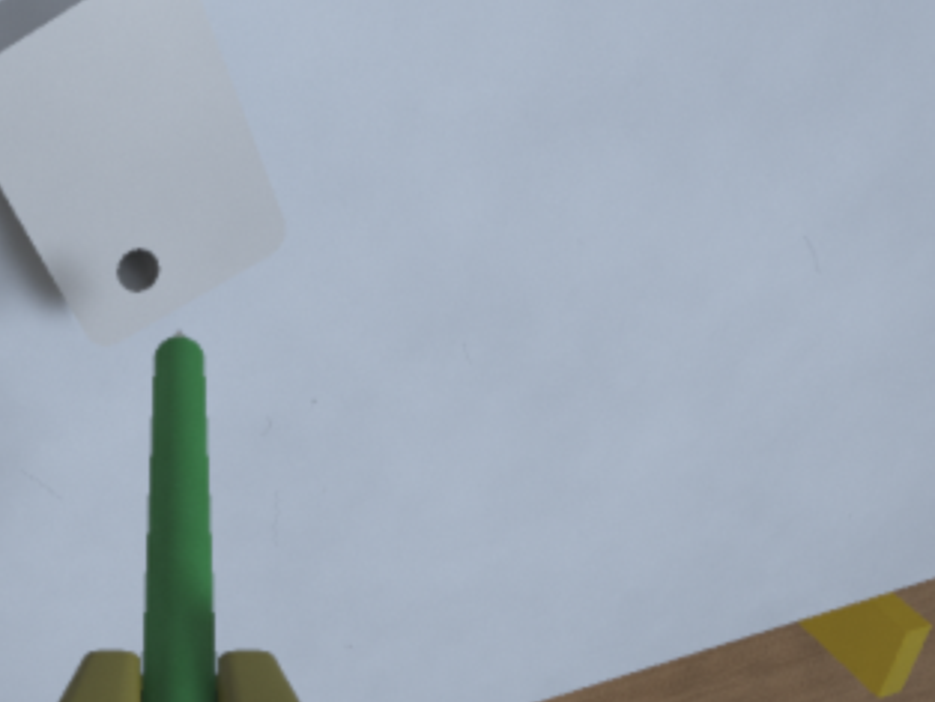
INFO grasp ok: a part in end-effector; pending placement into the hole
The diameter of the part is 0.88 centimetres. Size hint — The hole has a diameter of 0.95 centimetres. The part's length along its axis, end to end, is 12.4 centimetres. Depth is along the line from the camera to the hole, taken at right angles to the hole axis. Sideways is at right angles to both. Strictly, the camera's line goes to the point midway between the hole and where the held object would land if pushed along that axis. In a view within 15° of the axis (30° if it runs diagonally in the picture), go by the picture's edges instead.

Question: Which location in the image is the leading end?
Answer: (179, 332)
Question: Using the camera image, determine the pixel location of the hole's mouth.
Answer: (138, 270)
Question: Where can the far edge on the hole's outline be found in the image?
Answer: (148, 289)
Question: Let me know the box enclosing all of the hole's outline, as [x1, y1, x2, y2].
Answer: [117, 248, 159, 292]
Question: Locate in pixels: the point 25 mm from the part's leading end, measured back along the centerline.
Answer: (179, 401)
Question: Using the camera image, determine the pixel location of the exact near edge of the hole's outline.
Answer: (127, 251)
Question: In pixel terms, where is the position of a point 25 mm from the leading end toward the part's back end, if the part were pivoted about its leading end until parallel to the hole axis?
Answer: (215, 398)
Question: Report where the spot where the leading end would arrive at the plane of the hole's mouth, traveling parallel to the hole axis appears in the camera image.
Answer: (124, 233)
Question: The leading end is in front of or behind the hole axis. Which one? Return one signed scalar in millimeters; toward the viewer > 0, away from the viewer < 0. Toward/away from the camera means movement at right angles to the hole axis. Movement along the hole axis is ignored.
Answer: 8.6
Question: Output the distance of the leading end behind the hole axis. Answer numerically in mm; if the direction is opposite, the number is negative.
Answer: -8.6
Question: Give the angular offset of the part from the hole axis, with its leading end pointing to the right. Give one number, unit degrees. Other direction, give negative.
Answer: 12
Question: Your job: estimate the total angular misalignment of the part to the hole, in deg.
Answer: 14
